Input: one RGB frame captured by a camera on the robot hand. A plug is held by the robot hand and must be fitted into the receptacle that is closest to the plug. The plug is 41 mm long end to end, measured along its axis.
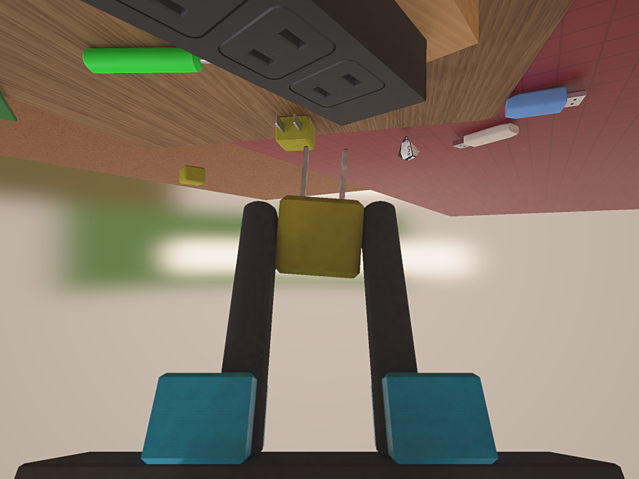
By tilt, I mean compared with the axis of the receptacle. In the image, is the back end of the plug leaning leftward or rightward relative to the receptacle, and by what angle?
Leftward, 3°

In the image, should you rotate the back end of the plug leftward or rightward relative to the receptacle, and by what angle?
Rightward, 3°

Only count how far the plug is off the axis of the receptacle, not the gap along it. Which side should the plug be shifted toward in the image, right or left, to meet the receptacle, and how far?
Right, 3.4 mm

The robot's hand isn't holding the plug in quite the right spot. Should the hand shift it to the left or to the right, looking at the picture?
It should shift it to the right.

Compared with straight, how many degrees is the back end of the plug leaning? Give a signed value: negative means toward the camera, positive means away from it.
-3°

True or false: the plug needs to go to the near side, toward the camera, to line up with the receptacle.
False

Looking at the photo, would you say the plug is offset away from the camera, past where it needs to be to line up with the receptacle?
No

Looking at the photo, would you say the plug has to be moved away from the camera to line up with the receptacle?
Yes

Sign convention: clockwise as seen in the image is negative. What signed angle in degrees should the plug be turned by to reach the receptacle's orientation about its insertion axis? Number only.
41
